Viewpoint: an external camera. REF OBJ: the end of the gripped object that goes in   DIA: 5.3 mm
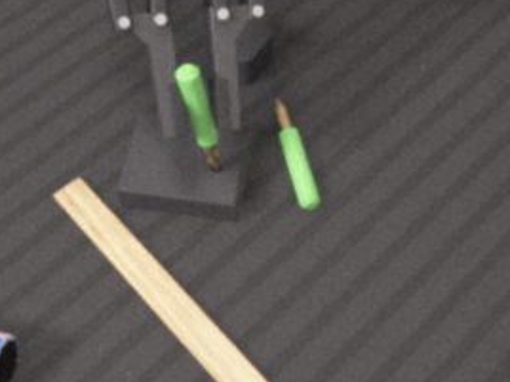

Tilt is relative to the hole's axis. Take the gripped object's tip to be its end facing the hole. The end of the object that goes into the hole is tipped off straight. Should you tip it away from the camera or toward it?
away
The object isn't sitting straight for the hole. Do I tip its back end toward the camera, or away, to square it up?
Toward
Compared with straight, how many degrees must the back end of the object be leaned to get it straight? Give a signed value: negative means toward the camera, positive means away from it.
-7°
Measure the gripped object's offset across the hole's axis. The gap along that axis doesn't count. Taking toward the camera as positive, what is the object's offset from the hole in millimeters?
3 mm
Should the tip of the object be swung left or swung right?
It should be swung left.
